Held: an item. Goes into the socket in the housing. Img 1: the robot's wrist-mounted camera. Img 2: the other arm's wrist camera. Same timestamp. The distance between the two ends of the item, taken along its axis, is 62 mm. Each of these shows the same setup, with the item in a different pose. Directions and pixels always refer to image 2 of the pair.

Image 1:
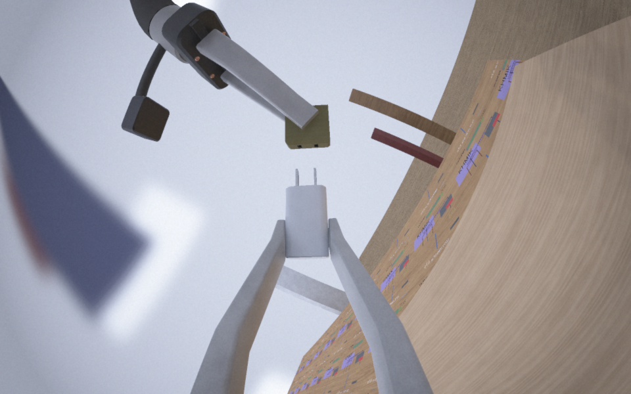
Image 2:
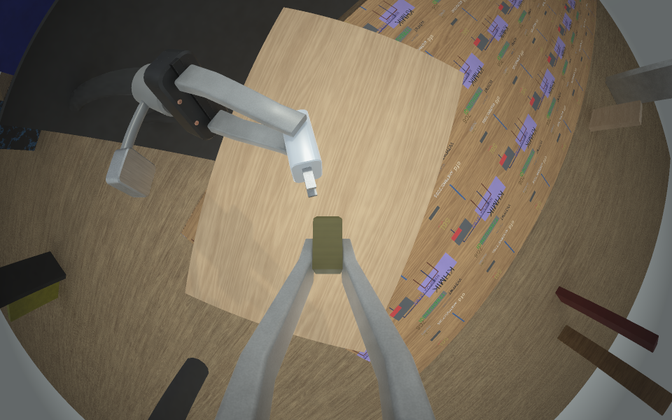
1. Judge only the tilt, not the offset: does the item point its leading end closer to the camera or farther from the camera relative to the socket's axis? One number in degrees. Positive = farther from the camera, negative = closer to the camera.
-1
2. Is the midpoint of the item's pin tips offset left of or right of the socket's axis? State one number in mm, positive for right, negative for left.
-10.0
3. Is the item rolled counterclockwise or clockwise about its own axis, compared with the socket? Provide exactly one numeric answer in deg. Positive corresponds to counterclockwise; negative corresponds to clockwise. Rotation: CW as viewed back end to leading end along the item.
0
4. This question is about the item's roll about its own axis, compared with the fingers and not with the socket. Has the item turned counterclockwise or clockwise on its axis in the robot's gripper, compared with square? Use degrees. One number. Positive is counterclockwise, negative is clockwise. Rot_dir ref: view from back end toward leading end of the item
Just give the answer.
+5
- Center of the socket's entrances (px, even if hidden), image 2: [327, 223]

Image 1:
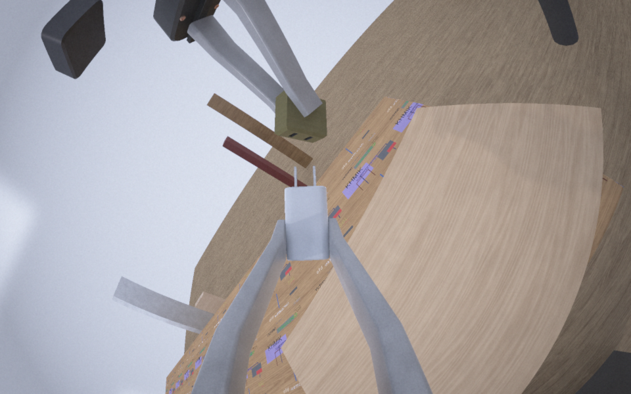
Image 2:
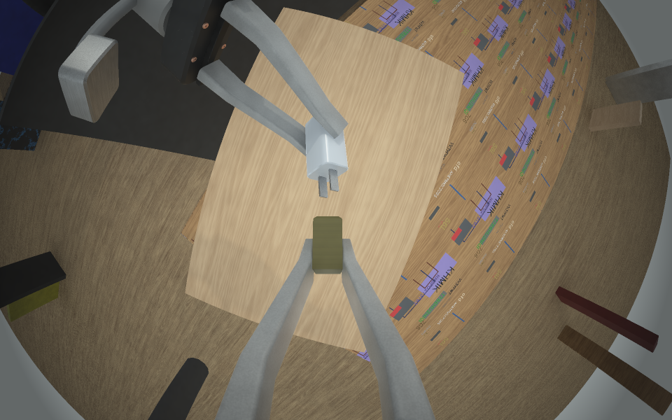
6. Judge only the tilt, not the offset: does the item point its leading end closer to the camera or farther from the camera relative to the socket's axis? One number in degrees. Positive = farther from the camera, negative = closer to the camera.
+1
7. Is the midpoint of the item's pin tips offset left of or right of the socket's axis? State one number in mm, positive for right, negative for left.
+0.8
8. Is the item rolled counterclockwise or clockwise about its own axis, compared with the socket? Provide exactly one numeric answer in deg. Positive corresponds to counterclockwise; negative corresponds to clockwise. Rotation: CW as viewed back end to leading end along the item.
+36
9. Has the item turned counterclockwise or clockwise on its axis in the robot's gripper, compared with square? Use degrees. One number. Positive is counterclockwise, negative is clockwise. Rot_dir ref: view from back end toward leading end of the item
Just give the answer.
0
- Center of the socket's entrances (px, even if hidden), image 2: [327, 223]

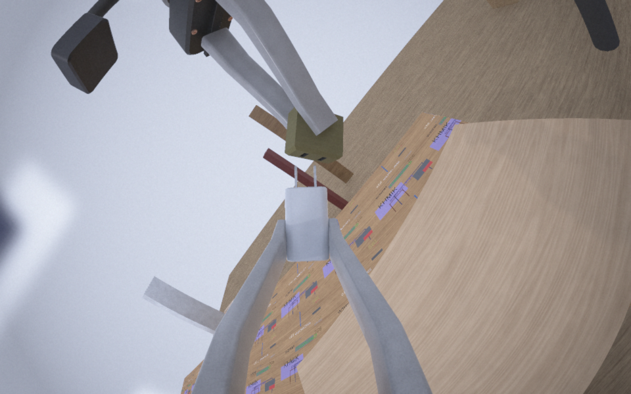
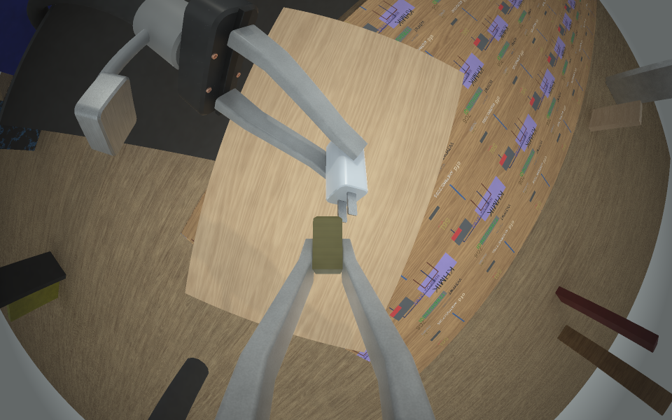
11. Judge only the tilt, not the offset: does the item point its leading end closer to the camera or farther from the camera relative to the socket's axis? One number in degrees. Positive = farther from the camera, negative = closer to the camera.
-6
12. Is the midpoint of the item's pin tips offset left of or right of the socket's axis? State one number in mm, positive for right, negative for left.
+12.5
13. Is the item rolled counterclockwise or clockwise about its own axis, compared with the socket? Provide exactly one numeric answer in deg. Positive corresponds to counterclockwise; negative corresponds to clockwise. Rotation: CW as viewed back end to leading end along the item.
+27
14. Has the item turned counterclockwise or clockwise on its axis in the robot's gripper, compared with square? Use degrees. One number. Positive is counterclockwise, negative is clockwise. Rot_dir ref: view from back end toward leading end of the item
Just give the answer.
0
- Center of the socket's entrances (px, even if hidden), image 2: [327, 223]

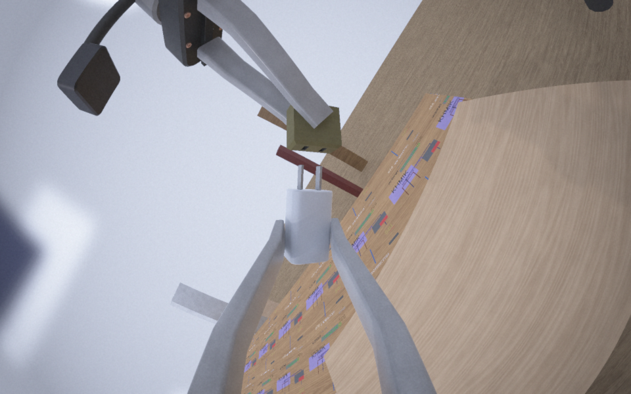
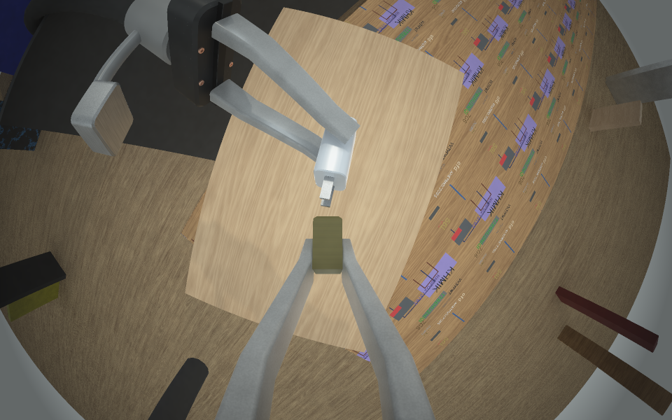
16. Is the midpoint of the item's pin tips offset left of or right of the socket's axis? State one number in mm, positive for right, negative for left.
-1.8
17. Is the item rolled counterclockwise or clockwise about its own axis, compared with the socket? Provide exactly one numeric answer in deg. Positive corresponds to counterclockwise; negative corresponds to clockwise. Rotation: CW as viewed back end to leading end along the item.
-1
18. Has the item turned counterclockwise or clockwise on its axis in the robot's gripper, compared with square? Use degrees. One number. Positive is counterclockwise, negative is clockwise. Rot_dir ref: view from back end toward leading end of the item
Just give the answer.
-22
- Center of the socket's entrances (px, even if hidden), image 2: [327, 223]
